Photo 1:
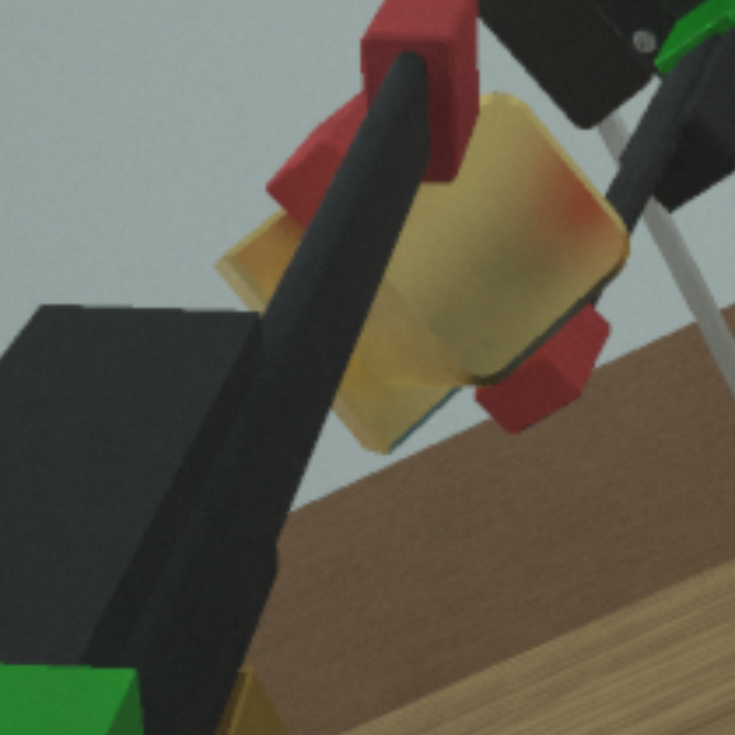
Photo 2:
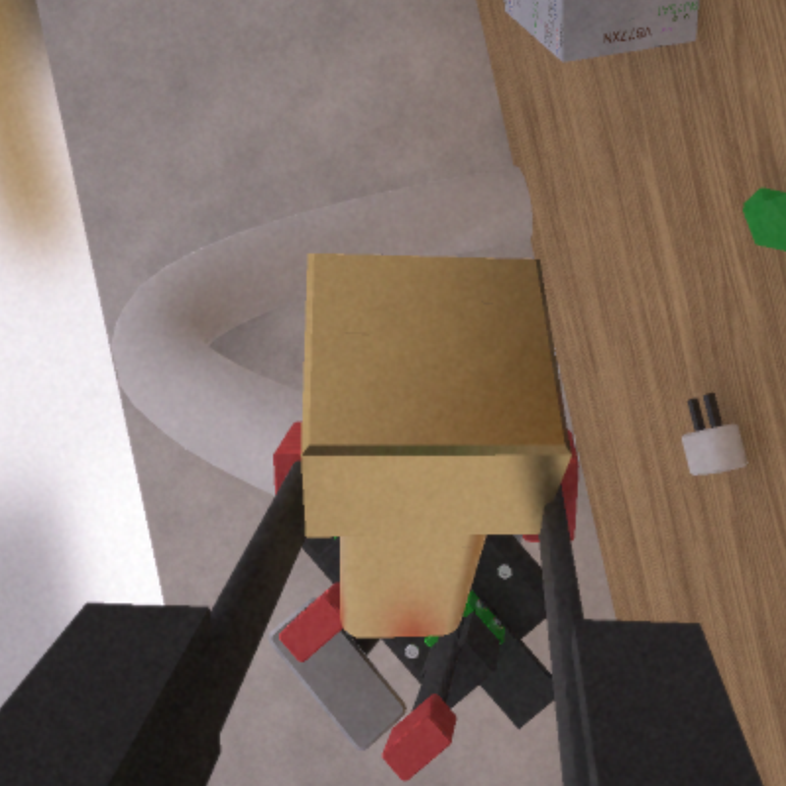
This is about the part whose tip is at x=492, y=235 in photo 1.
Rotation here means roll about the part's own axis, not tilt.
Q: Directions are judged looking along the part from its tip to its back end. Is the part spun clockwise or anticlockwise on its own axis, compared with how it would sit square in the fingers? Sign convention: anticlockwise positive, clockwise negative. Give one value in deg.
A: -6.3
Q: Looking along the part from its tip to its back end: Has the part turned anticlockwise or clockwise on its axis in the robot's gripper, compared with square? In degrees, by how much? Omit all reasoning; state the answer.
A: Clockwise, 6.3 degrees
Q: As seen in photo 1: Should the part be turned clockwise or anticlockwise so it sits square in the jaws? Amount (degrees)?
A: Anticlockwise, 6.3 degrees
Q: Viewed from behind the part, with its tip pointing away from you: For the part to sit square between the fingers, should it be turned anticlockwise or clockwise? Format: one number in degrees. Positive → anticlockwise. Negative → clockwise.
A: -6.3
